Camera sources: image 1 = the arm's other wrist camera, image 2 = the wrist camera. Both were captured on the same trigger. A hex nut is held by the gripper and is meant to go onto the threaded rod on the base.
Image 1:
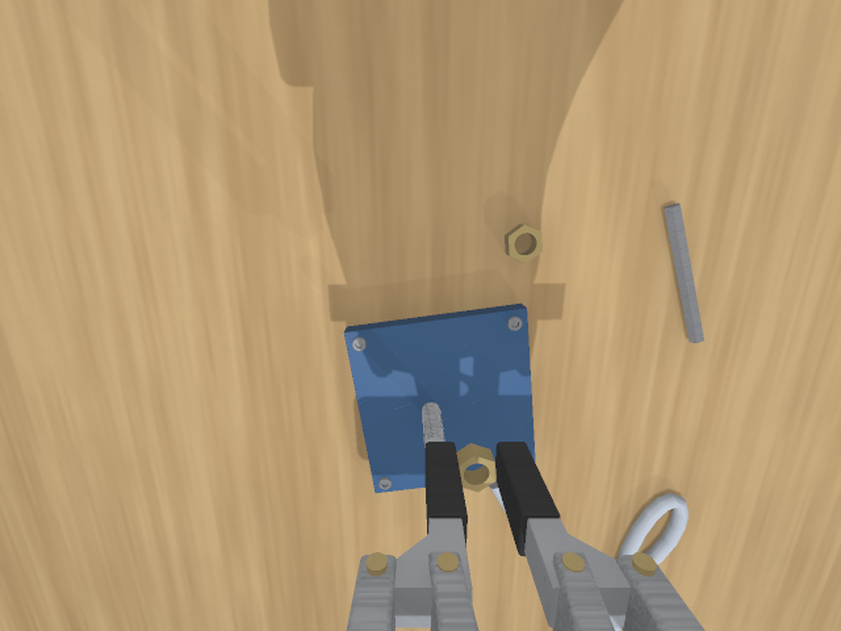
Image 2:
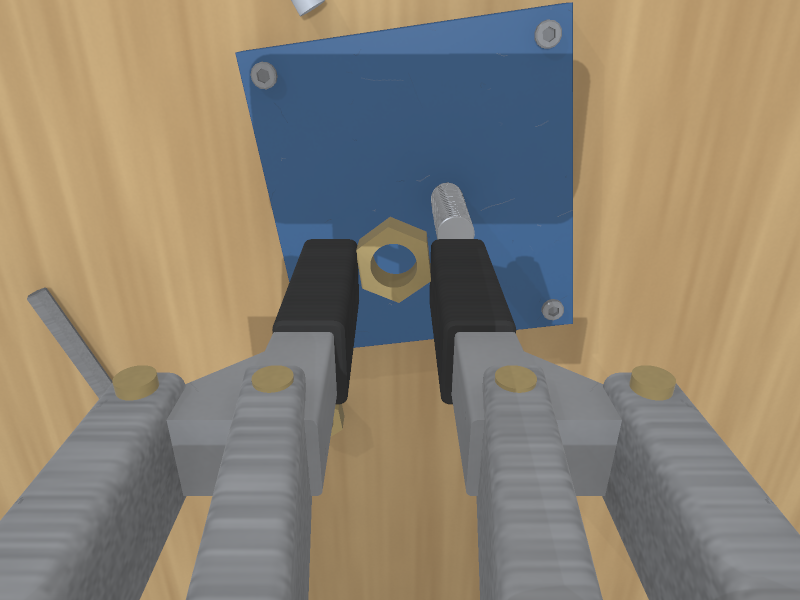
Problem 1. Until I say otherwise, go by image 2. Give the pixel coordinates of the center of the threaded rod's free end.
(455,234)

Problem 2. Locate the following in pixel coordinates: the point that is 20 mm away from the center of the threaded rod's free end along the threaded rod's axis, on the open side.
(465,273)

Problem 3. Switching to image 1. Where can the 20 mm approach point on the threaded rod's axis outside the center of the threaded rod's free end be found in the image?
(439,484)

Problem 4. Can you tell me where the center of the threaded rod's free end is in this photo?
(435,446)

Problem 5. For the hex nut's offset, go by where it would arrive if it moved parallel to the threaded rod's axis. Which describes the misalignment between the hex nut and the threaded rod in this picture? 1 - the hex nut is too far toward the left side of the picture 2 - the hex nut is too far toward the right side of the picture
2

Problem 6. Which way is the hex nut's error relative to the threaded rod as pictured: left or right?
Right

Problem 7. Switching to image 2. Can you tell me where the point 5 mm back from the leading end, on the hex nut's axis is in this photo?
(394,262)

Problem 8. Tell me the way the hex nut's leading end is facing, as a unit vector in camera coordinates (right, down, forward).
[0.05, -0.41, 0.91]

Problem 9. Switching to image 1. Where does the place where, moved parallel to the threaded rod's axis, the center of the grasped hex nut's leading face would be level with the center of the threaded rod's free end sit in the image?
(468,445)

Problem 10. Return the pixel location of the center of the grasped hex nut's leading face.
(472,460)

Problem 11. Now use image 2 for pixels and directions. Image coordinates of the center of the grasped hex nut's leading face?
(395,253)

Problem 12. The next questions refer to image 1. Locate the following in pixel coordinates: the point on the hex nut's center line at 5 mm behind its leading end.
(475,470)

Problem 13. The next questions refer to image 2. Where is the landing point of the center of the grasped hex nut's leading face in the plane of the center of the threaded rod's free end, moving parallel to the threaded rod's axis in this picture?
(395,237)
